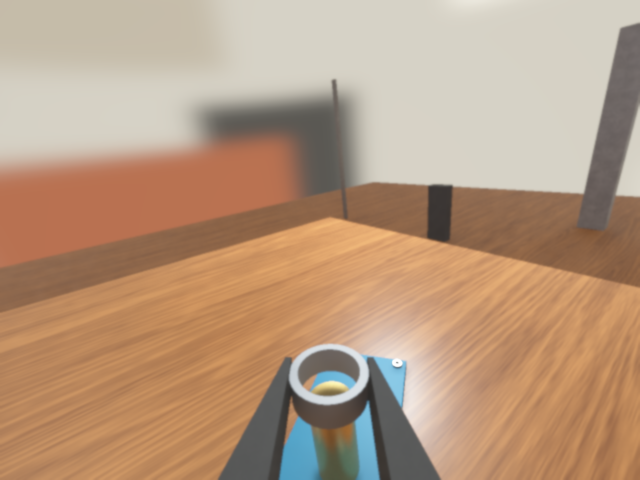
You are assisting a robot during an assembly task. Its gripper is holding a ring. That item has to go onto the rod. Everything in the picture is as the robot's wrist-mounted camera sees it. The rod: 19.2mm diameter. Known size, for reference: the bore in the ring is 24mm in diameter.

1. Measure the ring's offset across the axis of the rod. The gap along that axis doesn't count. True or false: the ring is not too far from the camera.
True
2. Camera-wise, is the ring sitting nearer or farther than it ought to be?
nearer
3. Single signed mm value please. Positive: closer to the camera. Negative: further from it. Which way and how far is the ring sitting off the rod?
1.9
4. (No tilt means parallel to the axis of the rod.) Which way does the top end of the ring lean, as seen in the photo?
Right
